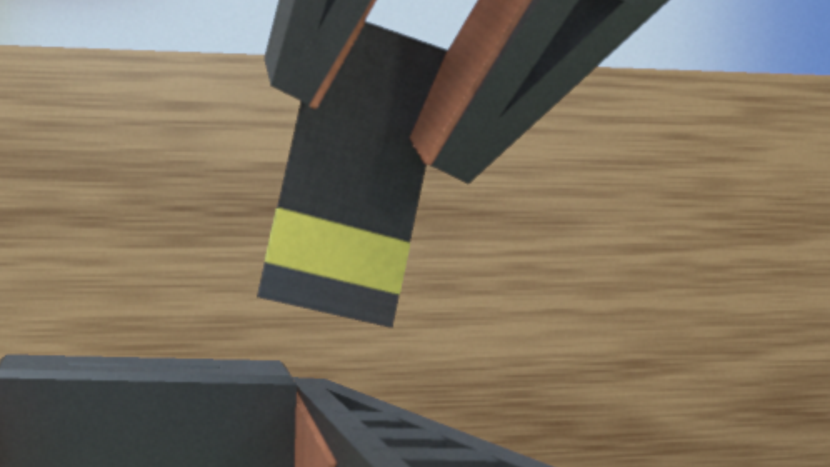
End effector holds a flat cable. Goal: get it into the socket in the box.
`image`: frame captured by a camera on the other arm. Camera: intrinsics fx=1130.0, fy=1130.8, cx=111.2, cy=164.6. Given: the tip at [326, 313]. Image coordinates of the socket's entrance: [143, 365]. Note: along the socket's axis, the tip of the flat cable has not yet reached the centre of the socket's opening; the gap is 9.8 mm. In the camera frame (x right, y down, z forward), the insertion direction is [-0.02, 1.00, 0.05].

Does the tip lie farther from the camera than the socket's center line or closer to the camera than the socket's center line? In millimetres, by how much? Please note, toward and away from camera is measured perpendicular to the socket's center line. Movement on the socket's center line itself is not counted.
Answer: 13 mm closer

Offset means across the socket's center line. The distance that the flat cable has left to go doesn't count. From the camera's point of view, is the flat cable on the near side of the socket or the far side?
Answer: The near side.

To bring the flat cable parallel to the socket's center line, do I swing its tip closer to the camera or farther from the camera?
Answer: Farther

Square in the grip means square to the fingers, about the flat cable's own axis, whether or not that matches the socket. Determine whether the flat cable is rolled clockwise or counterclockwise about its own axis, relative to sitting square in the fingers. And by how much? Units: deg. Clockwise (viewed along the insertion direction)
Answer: 17 deg counterclockwise

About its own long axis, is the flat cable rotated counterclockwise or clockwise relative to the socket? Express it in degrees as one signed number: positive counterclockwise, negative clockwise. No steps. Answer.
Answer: 23

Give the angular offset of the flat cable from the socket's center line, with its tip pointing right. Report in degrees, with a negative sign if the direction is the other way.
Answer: -11

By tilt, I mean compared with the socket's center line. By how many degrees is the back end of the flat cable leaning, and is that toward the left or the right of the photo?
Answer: 11°, toward the right.

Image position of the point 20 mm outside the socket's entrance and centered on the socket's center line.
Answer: [146, 207]

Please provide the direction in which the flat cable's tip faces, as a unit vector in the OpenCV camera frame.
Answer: [-0.23, 0.97, -0.07]

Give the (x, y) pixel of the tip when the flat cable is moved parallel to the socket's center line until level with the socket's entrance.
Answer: [323, 399]

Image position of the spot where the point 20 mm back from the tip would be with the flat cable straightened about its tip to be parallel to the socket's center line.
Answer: [331, 134]
